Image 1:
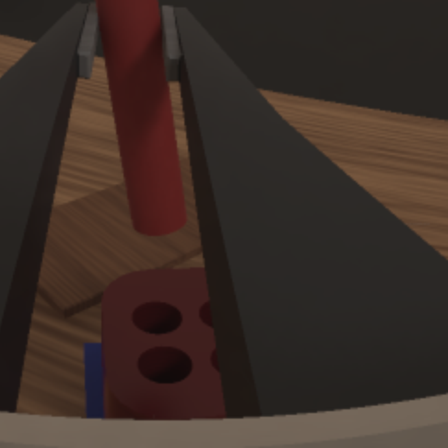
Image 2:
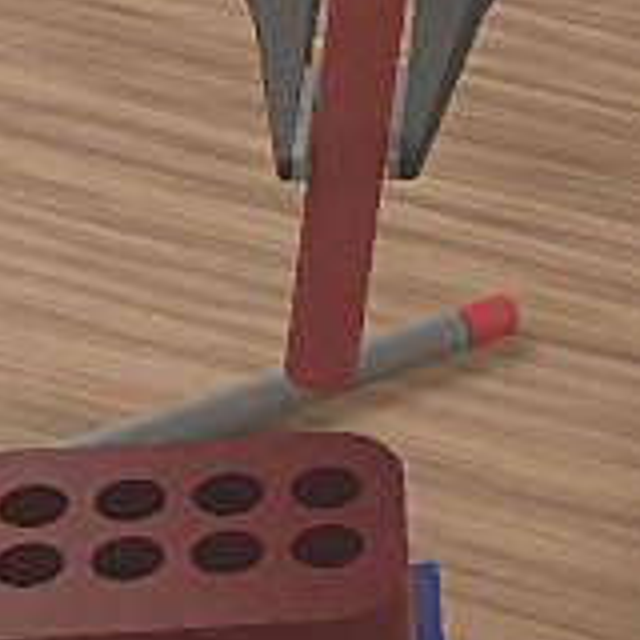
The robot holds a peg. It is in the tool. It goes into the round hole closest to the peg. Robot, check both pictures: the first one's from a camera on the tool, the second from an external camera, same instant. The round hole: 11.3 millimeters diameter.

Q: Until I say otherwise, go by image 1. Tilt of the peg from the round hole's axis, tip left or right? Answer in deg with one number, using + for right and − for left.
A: 10

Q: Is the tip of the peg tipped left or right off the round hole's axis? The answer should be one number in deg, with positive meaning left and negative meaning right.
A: -10

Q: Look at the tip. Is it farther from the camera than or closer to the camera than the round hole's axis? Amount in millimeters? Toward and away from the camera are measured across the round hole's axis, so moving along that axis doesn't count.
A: 3.7 mm closer

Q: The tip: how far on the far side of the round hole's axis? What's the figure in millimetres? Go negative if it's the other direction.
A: -3.7

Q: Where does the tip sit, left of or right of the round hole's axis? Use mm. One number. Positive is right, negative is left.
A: -0.5

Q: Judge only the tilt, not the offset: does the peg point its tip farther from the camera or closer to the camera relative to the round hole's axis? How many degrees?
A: 1° closer
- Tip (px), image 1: (159, 220)
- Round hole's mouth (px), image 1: (157, 317)
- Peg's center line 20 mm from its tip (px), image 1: (145, 130)
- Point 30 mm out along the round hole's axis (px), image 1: (162, 209)
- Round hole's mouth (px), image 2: (327, 546)
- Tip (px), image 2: (320, 370)
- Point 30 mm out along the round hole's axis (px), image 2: (313, 382)
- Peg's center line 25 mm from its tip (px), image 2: (338, 233)
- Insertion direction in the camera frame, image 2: [0.05, 0.83, 0.56]
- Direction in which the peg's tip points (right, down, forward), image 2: [-0.12, 0.80, 0.59]
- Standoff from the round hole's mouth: 29.6 mm
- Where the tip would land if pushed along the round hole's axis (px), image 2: (333, 531)
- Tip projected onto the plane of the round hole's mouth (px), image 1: (154, 328)

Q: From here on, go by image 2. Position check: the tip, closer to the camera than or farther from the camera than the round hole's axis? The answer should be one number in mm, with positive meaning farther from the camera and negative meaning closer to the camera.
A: 3.5

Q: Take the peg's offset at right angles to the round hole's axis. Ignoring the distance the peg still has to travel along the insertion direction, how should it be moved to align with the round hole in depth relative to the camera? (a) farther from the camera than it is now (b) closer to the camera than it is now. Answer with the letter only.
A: b

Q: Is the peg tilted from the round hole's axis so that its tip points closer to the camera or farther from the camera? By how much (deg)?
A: 3° farther

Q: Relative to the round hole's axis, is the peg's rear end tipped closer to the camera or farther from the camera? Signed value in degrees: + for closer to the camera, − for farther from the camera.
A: 3
